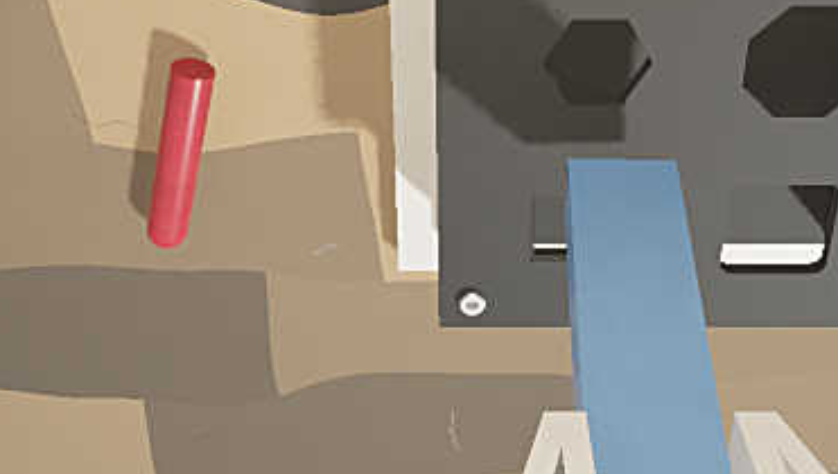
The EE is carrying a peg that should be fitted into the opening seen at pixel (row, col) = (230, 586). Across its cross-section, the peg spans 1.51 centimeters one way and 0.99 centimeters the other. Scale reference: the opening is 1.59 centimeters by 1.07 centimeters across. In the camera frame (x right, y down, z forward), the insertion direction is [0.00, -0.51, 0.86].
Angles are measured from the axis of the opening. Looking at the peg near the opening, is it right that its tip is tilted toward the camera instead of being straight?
Yes
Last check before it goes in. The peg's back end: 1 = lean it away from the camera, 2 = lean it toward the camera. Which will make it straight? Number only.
2
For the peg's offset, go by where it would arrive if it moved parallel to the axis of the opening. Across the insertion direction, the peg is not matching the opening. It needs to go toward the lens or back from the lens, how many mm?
Back from the lens, 13.1 mm.
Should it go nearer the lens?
No
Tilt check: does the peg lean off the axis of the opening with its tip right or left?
right
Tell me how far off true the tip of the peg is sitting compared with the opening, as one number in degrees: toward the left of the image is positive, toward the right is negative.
-4°
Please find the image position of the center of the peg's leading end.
x=619, y=186
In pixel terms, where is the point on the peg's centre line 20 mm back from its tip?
x=630, y=287
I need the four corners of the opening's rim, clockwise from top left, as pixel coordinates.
x=536, y=201, x=639, y=201, x=634, y=257, x=534, y=257
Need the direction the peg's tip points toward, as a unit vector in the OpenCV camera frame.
[0.04, -0.61, 0.79]
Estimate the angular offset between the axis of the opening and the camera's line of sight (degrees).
36
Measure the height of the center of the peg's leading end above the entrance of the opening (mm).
9.2
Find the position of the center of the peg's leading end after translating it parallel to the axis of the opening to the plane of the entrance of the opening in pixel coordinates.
x=612, y=153
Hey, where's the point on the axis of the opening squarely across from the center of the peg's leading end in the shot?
x=592, y=266
